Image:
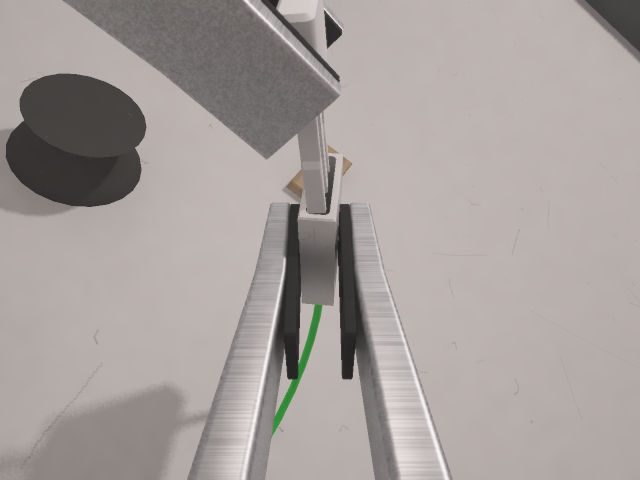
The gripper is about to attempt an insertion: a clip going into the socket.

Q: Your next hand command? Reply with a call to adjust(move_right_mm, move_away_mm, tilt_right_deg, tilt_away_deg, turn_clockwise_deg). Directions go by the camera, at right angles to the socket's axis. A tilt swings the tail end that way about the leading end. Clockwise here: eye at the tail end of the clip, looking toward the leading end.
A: adjust(0.7, 3.7, 5, -7, 3)

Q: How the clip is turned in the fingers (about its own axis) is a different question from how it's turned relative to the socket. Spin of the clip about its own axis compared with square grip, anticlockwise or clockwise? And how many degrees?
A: clockwise, 1 degree

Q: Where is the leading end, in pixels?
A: (319, 189)

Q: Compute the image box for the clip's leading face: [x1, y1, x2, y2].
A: [307, 168, 329, 213]

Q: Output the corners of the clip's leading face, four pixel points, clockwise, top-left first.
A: (312, 168), (329, 168), (325, 212), (307, 213)

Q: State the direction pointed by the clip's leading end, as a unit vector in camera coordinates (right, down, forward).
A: [0.09, 0.75, 0.65]

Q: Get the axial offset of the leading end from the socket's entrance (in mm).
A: 1.5 mm

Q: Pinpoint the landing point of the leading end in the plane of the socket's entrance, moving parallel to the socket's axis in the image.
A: (319, 194)

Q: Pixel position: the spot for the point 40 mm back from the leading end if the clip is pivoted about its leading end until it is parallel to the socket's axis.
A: (317, 16)
